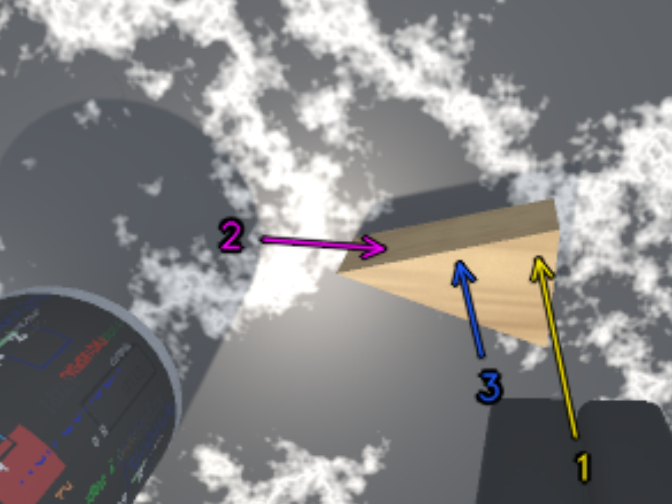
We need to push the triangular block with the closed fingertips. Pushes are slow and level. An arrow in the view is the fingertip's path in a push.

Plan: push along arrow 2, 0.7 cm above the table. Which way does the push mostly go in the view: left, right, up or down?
right

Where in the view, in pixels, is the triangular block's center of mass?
[482, 265]

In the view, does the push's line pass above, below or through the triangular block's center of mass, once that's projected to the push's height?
Through it

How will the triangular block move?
It slides along with almost no turn.
